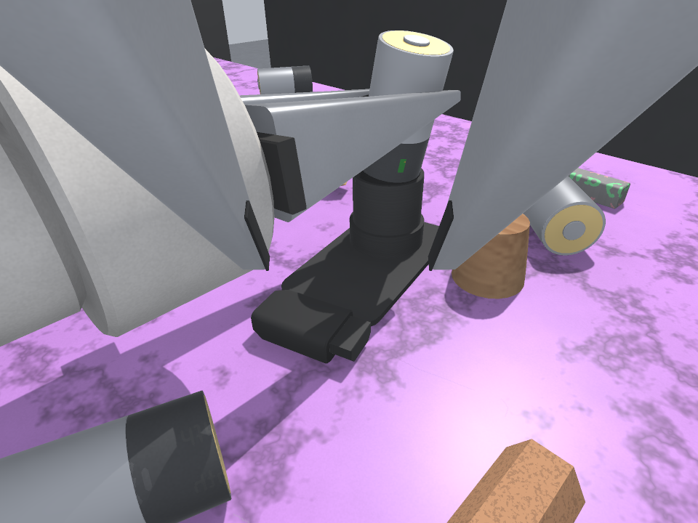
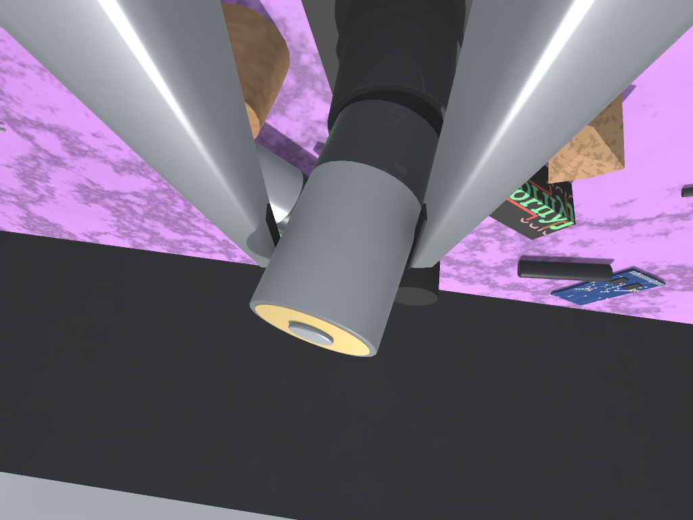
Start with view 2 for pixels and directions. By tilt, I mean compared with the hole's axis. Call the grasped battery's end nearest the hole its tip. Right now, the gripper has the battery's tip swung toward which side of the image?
Right
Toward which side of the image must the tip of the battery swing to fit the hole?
Left
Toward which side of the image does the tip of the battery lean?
Right
